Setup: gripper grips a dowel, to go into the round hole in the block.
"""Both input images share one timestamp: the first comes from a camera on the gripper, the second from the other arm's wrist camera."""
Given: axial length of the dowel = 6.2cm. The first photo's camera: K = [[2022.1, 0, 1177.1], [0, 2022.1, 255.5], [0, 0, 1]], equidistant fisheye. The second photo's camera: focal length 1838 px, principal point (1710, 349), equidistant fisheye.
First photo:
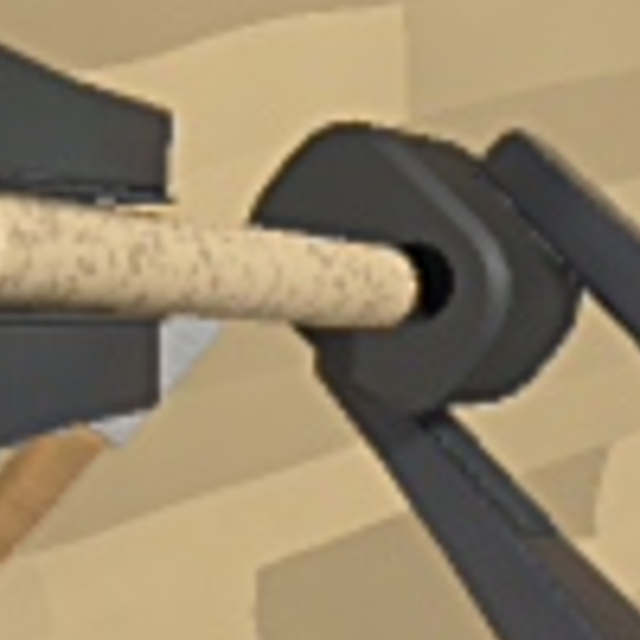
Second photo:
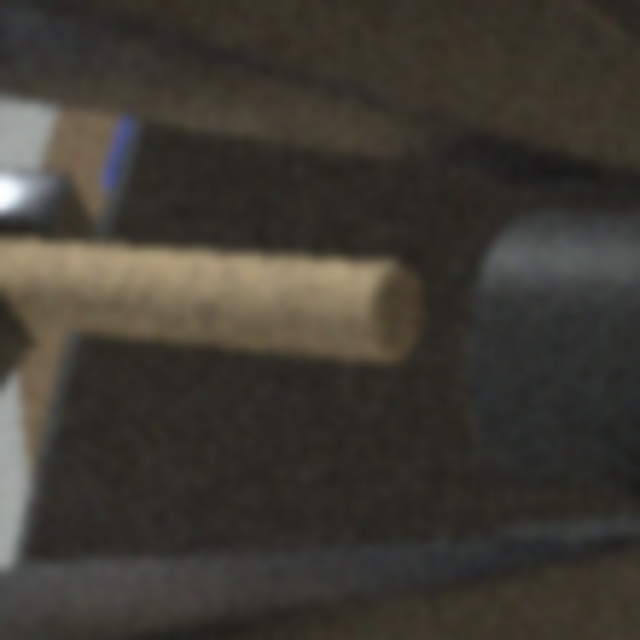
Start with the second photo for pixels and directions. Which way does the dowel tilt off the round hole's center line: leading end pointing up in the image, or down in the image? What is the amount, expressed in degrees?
down, 2°
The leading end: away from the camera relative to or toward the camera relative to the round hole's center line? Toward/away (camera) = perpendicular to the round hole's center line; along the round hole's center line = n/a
toward
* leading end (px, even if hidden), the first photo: (381, 287)
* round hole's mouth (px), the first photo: (417, 282)
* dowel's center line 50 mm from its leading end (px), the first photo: (62, 254)
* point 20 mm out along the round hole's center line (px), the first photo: (319, 278)
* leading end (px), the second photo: (401, 314)
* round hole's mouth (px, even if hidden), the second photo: (526, 323)
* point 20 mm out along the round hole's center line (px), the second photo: (315, 316)
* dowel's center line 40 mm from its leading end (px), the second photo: (49, 285)
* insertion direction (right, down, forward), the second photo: [1.00, 0.03, 0.07]
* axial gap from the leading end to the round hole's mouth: 10.5 mm
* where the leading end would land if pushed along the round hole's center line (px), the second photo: (517, 318)
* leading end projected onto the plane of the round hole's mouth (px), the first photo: (429, 289)
